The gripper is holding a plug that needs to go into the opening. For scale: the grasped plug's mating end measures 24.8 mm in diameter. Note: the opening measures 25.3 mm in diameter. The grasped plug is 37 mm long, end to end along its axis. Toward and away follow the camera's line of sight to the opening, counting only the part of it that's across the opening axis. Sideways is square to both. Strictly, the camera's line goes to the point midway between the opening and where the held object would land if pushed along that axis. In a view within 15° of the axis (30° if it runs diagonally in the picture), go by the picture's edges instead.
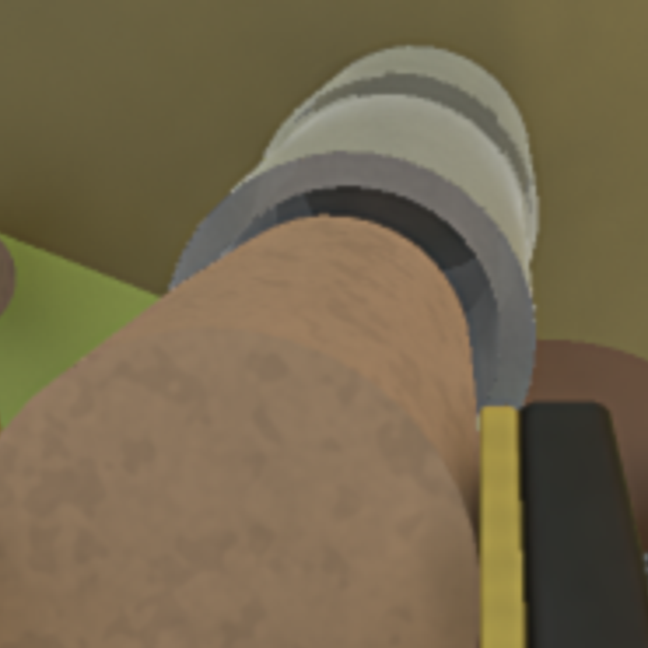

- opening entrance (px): (349, 336)
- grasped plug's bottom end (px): (330, 355)
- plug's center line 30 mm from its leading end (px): (245, 530)
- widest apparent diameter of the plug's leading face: 280 px
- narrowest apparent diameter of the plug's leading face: 274 px
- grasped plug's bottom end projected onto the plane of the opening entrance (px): (340, 330)
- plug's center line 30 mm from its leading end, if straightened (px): (258, 534)
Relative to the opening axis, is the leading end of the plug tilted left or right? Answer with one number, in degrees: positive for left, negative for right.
-1
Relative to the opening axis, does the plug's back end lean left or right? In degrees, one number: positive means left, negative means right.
1
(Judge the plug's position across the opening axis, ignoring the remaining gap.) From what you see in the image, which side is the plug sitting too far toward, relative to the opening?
The left
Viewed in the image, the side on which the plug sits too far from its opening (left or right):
Left
